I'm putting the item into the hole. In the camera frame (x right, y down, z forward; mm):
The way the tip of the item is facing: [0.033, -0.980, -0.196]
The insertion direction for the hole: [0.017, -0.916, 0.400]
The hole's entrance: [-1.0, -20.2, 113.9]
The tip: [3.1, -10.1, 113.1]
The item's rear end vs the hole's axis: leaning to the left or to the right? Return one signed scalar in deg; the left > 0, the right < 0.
1

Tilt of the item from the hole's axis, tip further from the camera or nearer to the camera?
nearer

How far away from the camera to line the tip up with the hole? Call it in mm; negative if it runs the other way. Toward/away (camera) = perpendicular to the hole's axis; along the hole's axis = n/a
-3

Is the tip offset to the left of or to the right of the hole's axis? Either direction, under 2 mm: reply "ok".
right
